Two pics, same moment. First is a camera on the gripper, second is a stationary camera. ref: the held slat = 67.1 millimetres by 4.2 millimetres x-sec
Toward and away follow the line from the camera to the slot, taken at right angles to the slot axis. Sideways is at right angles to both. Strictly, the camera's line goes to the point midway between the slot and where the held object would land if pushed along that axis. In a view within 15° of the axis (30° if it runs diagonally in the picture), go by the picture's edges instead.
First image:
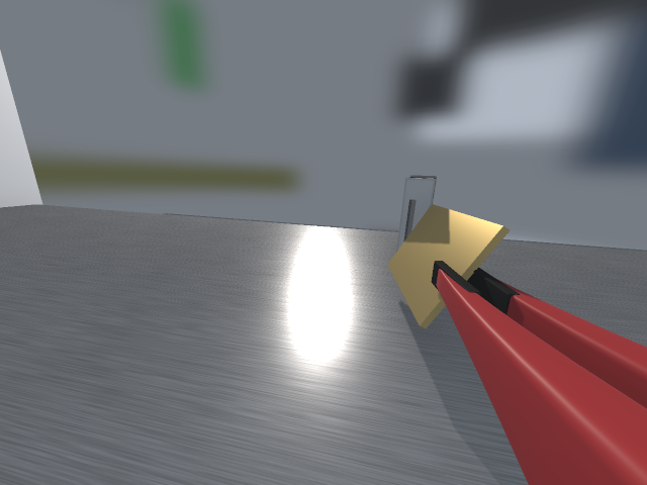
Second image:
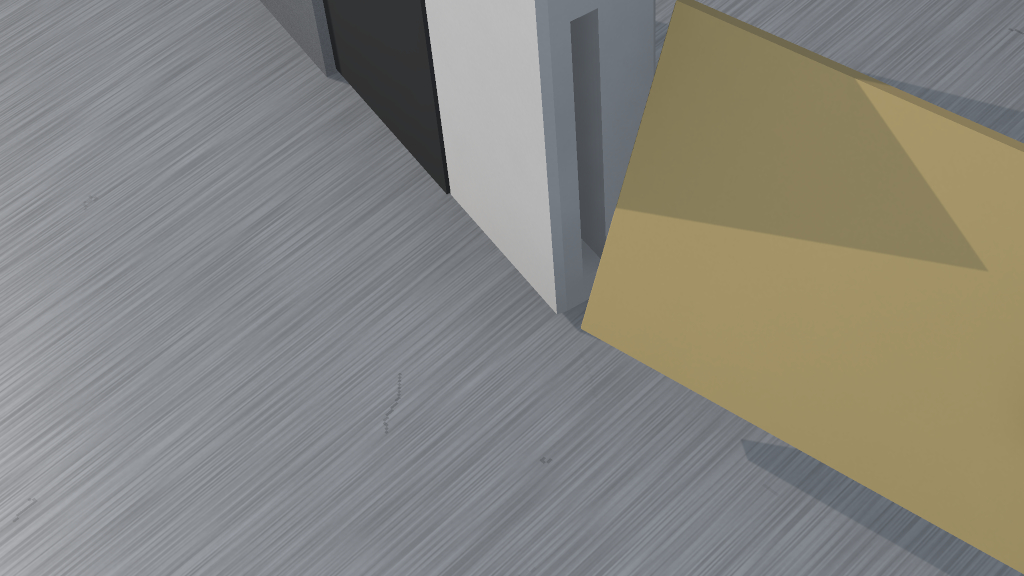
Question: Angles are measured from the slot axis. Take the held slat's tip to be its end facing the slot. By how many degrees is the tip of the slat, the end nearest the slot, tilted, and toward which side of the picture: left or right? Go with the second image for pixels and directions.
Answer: 17° to the left

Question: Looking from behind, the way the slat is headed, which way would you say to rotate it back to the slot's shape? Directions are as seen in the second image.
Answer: Counterclockwise.

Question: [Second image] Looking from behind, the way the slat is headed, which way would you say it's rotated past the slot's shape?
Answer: Clockwise.

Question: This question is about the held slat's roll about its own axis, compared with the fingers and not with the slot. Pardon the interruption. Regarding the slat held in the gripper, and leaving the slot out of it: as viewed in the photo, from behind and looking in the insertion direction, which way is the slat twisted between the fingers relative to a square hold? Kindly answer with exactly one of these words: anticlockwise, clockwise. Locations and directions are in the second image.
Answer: clockwise

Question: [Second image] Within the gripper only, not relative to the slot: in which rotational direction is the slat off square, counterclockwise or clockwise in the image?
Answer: Clockwise
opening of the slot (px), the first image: (407, 235)
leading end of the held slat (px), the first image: (410, 236)
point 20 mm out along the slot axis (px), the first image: (405, 240)
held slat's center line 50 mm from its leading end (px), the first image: (429, 253)
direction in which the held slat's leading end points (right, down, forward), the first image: [0.07, -0.26, 0.96]
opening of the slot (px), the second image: (589, 153)
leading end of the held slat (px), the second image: (631, 169)
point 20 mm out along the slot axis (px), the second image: (652, 217)
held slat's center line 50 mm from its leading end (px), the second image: (868, 287)
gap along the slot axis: 9 mm
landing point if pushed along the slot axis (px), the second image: (602, 140)
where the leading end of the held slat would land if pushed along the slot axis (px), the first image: (411, 234)

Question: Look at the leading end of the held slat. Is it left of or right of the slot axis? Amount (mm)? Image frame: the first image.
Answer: right, 3 mm

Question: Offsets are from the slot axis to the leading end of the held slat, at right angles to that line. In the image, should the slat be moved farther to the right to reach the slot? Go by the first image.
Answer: No

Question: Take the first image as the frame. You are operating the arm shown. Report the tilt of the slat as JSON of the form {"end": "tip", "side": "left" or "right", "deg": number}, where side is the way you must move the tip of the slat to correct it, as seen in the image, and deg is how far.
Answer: {"end": "tip", "side": "right", "deg": 19}

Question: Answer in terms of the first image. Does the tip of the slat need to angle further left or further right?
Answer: Further right
